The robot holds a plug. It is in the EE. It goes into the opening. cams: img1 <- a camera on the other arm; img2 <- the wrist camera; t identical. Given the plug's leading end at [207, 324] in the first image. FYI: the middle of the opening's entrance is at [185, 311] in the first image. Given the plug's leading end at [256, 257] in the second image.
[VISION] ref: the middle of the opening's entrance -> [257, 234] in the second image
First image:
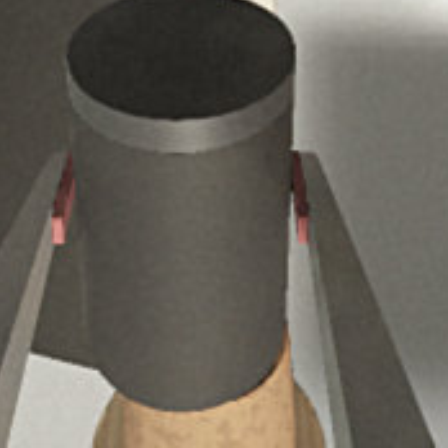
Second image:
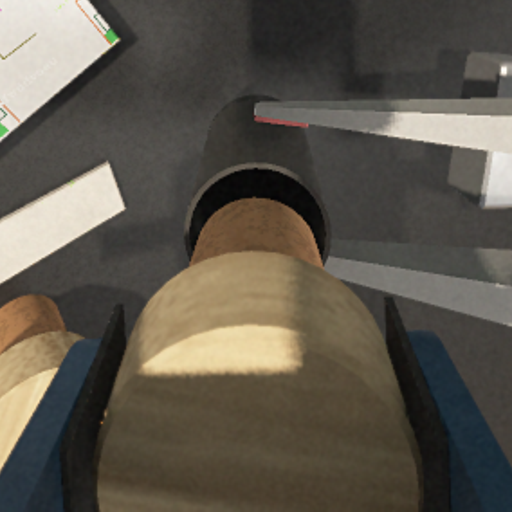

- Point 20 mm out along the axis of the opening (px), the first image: [187, 399]
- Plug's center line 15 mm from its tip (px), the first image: [208, 390]
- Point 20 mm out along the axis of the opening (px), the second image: [257, 299]
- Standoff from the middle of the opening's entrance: 2.5 mm
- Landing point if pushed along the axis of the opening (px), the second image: [256, 250]
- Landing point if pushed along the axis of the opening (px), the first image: [207, 312]

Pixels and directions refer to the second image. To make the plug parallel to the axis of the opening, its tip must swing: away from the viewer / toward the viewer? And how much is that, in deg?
0°

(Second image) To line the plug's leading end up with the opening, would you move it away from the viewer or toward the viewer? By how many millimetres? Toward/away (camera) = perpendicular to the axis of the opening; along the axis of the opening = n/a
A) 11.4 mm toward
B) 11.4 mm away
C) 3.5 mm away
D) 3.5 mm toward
D

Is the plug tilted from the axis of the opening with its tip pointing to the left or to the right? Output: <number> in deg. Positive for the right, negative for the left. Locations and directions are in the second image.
0

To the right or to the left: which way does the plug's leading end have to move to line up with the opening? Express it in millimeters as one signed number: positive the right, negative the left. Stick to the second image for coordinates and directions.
+0.2
